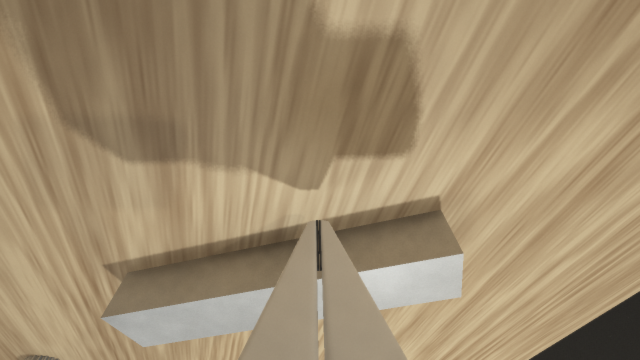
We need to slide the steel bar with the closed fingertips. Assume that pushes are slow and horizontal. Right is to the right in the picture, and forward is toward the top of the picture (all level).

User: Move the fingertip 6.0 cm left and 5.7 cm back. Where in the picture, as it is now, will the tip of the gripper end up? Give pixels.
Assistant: (220, 290)

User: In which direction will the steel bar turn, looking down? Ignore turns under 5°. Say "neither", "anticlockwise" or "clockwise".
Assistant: anticlockwise

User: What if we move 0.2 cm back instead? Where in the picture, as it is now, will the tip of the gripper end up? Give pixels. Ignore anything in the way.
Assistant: (318, 225)

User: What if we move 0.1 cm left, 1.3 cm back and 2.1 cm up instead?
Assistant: (317, 274)

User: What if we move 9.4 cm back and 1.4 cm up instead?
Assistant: (319, 340)
